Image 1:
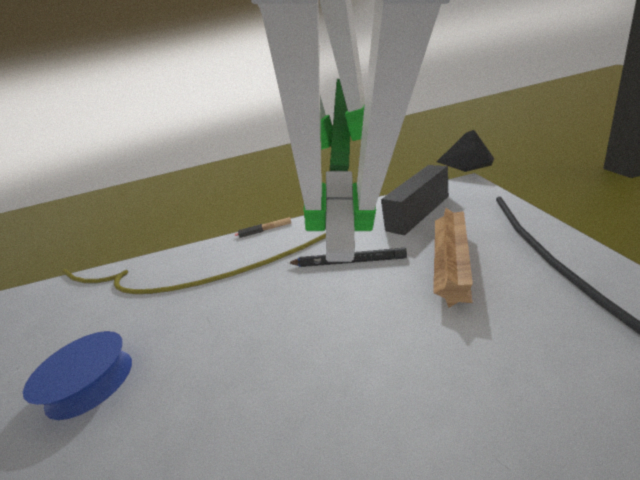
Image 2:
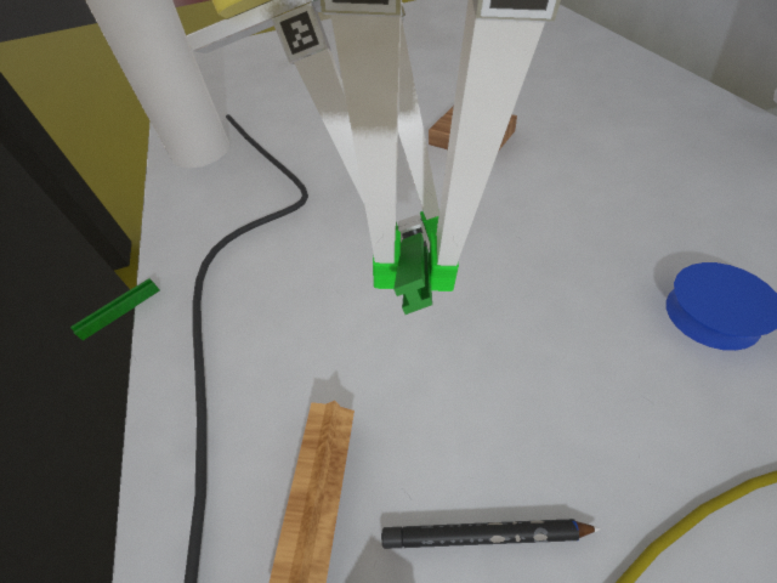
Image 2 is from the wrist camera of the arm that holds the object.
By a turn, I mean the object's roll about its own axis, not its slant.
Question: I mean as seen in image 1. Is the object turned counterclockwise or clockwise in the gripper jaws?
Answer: clockwise
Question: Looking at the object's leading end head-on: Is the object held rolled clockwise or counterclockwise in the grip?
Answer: clockwise
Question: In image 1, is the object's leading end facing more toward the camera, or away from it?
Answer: toward
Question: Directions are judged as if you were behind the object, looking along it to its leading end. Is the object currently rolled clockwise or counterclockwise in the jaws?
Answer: counterclockwise
